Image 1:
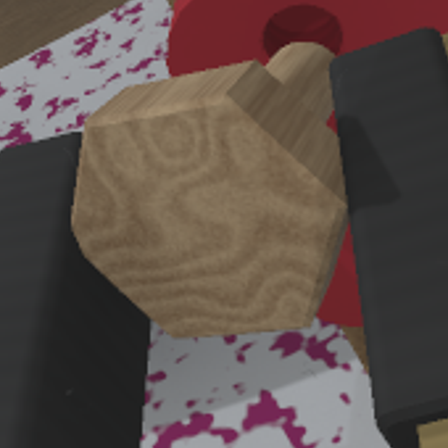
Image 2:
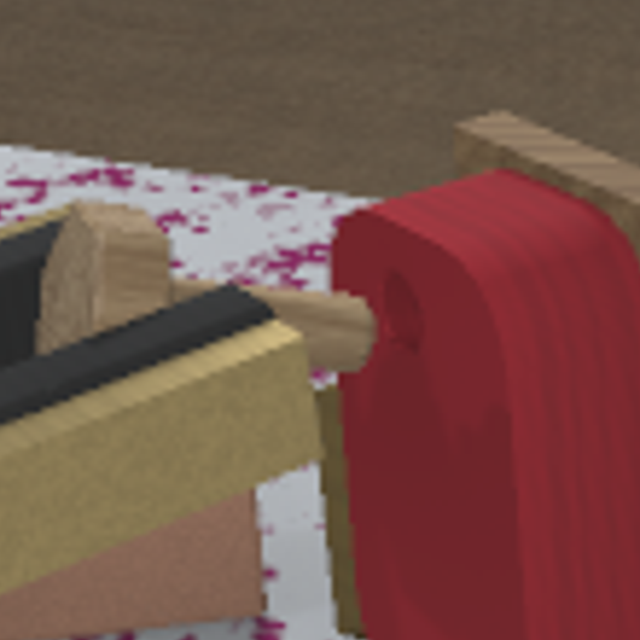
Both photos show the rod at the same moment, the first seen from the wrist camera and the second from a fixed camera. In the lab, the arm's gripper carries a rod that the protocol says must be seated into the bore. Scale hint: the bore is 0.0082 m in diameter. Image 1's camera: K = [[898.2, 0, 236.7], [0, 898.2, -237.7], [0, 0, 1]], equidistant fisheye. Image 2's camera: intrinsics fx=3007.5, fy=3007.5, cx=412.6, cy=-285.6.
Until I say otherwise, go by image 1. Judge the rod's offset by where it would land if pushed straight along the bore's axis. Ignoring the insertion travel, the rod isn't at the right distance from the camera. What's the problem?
It's too far from the camera.
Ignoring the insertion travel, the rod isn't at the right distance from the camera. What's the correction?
Bring it closer to the camera.
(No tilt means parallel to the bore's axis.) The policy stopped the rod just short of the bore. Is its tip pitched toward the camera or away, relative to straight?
Its tip is pitched away from the camera.
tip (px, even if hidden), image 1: (308, 74)
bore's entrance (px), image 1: (302, 41)
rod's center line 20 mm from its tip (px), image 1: (247, 159)
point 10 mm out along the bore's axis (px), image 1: (306, 96)
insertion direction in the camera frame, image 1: [0.03, -0.25, 0.97]
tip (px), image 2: (363, 335)
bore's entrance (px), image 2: (400, 312)
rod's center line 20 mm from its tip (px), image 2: (179, 316)
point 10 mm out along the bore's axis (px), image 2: (316, 337)
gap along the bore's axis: 4.5 mm
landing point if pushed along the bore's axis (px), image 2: (401, 323)
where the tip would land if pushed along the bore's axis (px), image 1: (307, 50)
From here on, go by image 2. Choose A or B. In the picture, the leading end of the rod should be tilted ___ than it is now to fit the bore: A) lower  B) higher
B
